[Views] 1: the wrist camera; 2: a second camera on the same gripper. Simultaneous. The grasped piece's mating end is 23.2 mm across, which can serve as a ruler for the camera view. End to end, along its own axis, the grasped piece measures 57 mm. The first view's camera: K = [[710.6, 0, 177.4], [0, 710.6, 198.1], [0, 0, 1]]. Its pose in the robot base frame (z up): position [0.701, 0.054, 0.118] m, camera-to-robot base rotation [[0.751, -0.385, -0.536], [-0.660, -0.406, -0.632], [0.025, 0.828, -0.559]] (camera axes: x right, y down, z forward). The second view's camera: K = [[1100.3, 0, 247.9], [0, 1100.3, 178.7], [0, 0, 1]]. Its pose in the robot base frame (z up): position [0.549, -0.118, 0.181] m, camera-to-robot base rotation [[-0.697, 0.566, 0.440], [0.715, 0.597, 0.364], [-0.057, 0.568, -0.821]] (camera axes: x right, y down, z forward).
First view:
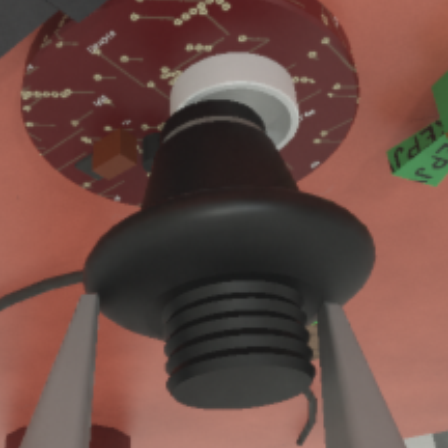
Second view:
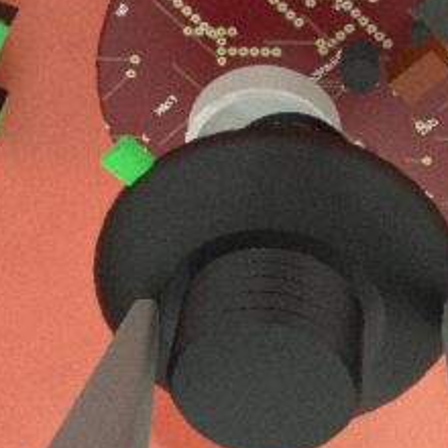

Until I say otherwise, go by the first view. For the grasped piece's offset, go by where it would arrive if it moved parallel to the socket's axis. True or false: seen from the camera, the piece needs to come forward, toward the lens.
False
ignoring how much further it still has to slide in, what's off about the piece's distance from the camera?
it's too close
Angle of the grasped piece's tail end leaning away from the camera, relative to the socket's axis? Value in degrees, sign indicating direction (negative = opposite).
1.9
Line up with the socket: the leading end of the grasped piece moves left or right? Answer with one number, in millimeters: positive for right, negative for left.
5.1
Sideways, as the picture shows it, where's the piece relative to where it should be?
Too far left
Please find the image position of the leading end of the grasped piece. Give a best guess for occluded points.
x=211, y=132
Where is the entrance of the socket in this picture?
x=234, y=127
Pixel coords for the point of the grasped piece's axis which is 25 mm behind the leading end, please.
x=223, y=231
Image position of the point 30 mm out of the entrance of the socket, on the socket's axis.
x=245, y=244
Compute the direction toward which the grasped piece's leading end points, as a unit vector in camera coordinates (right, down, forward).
[-0.07, -0.84, 0.53]
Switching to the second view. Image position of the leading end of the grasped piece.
x=291, y=165
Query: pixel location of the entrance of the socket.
x=262, y=158
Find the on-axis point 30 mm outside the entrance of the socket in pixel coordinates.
x=253, y=264
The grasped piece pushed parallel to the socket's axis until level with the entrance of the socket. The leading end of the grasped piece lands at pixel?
x=291, y=160
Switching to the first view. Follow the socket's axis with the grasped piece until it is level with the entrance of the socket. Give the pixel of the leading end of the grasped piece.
x=211, y=125
